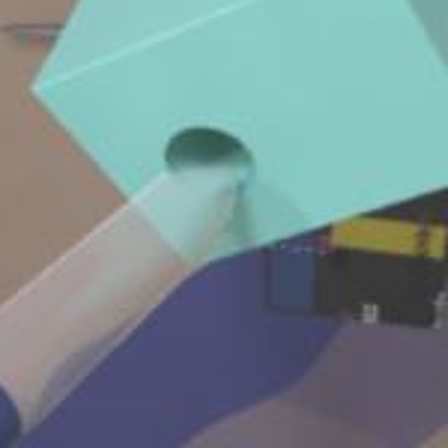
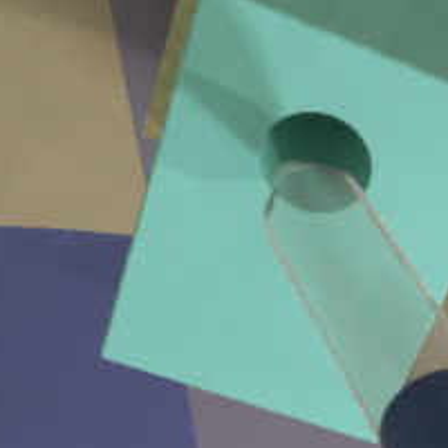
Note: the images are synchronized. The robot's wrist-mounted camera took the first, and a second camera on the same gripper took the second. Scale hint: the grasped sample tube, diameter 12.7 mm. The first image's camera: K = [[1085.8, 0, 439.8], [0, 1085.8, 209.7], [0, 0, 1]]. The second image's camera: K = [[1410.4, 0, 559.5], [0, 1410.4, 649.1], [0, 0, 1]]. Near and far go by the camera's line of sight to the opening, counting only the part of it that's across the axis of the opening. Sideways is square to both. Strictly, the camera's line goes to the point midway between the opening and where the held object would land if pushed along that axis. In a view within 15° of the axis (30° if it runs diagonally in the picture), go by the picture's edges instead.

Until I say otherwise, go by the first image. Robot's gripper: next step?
Tilt the grasped sample tube's rear end 21° right and 4° away from the camera, pivoting on its leading end. Shift the grasped sample tube 3.4 mm left. Then guide it straight in.
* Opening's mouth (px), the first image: (210, 162)
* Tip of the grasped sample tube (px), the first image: (230, 173)
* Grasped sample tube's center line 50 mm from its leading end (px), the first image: (4, 376)
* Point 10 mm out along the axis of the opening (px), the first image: (194, 208)
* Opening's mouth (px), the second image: (316, 163)
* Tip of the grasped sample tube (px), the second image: (289, 173)
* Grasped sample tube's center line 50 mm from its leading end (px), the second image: (423, 396)
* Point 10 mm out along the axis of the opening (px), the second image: (310, 208)
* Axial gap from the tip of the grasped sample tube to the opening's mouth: 0.7 mm
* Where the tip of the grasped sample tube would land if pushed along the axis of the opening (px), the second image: (290, 170)
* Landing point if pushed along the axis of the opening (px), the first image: (231, 170)
